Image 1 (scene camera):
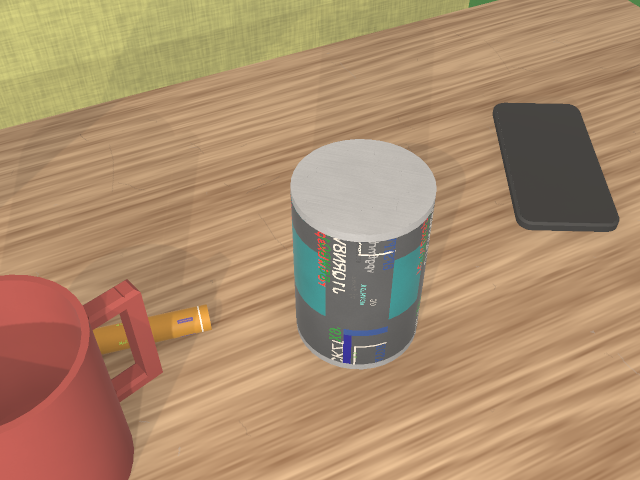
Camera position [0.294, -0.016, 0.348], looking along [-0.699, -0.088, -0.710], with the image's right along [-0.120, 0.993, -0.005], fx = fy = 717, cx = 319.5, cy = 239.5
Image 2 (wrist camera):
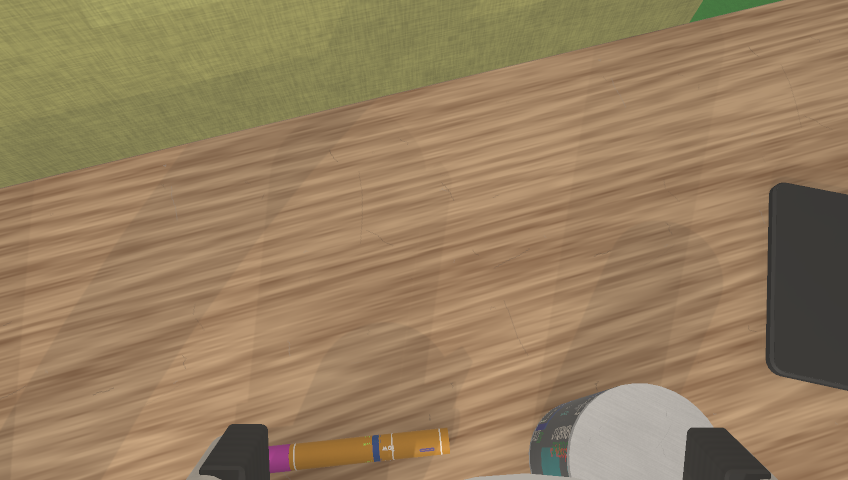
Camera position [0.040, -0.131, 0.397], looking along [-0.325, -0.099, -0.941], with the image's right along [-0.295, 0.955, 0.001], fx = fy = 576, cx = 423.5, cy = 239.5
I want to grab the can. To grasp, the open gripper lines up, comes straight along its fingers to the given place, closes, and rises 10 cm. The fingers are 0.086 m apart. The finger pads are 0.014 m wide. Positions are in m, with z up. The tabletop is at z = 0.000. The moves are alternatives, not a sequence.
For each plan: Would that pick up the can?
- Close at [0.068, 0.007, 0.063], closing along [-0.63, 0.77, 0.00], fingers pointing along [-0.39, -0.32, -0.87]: No
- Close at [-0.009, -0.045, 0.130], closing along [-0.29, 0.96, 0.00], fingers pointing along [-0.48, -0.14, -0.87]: No
